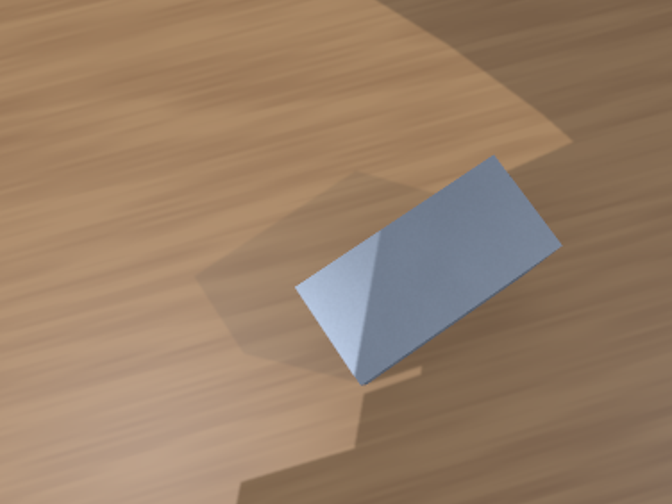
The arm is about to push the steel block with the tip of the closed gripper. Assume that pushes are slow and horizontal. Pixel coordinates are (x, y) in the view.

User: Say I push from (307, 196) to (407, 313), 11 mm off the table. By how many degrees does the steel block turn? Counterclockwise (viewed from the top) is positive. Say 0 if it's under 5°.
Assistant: 43
